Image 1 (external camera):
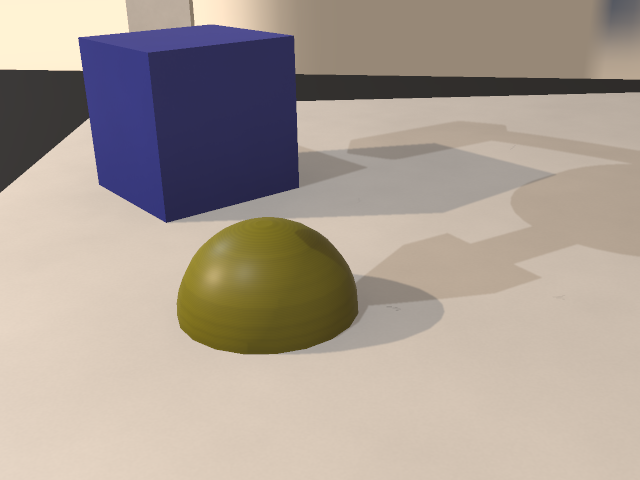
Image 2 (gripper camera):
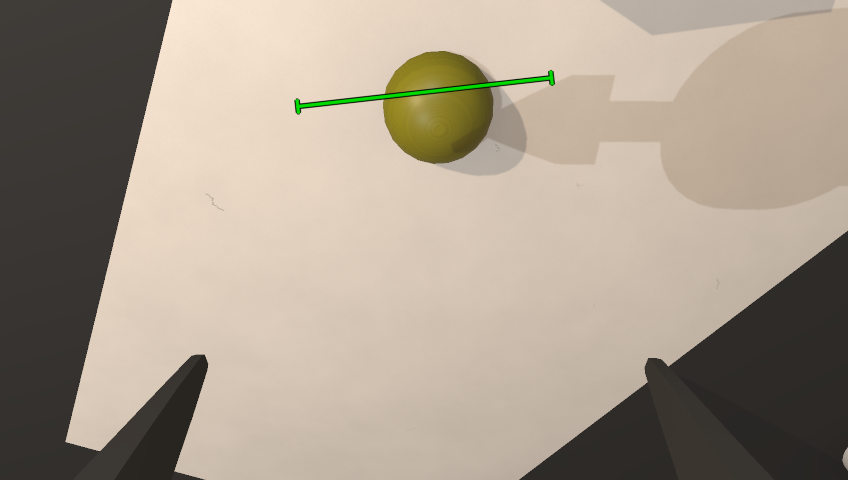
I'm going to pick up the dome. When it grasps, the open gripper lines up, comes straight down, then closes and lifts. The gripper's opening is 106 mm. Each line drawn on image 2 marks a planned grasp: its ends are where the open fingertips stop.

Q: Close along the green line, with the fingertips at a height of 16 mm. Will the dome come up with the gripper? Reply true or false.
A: false
